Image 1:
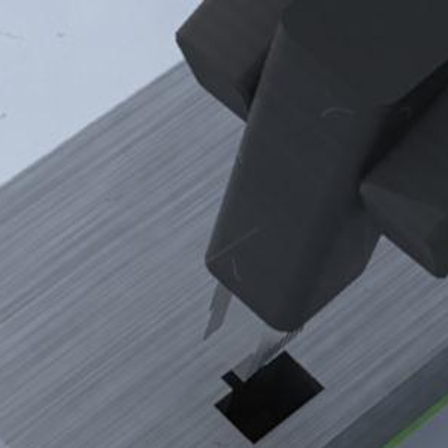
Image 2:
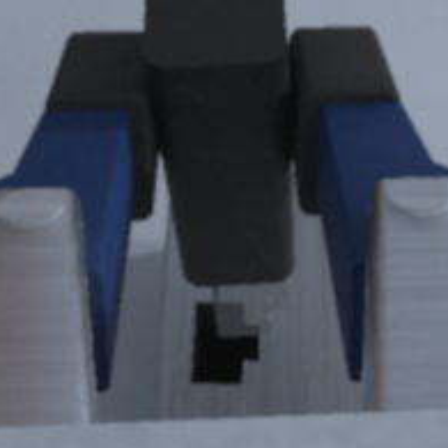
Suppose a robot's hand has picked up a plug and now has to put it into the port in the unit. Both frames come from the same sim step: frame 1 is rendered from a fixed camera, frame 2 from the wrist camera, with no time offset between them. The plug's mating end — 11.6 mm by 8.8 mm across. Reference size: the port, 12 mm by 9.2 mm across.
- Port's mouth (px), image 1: [269, 396]
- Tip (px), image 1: [257, 333]
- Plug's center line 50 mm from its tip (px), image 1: [367, 54]
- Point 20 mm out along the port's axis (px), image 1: [299, 306]
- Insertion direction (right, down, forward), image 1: [-0.04, 0.42, 0.91]
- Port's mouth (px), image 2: [218, 342]
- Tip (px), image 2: [244, 294]
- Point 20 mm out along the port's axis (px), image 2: [215, 269]
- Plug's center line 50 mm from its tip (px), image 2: [217, 38]
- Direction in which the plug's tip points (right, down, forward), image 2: [0.02, 0.66, 0.75]
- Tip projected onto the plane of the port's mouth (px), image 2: [243, 334]
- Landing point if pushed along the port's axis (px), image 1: [242, 382]
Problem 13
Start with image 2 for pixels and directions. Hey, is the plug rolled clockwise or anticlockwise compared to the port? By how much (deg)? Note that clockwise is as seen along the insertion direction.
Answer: Anticlockwise, 3 degrees
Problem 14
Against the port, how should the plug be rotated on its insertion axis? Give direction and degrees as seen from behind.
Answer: Clockwise 3°
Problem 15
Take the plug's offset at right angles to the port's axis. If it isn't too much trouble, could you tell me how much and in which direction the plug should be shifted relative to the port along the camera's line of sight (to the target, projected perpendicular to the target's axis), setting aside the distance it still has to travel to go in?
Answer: 1.0 mm toward the camera
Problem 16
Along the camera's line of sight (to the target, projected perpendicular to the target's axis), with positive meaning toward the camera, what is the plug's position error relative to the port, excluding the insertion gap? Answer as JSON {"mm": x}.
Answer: {"mm": -1.0}
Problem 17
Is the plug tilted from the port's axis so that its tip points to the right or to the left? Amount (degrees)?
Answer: Right, 3 degrees
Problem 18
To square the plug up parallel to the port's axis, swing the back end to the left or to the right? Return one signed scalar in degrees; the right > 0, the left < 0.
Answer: 3
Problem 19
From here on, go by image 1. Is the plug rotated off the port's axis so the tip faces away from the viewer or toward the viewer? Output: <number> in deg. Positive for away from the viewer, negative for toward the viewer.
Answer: 2
